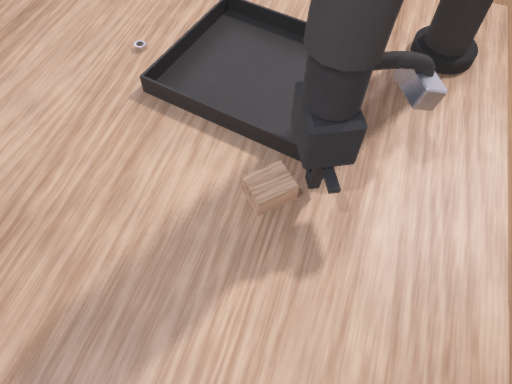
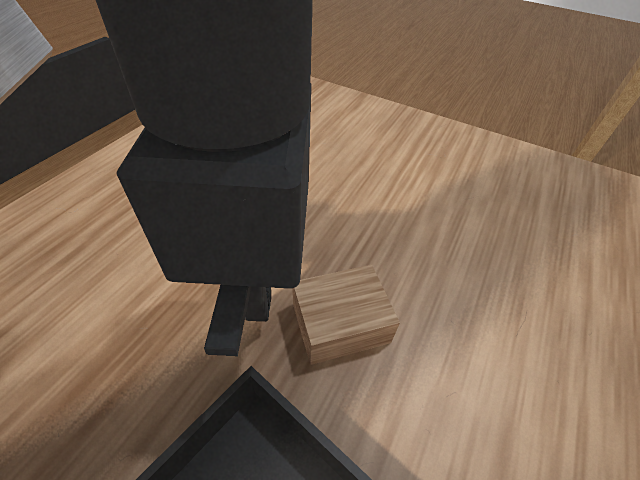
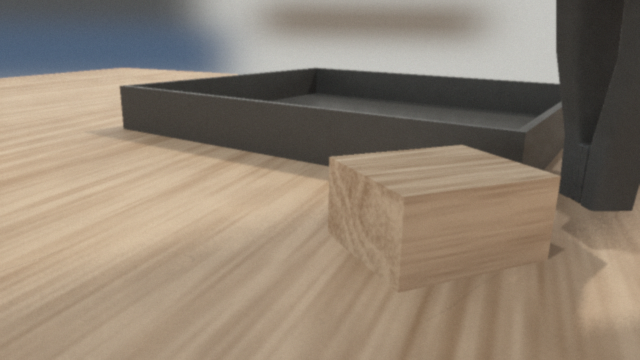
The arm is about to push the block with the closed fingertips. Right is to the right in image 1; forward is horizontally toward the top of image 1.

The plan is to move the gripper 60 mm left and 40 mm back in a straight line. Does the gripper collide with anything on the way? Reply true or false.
true
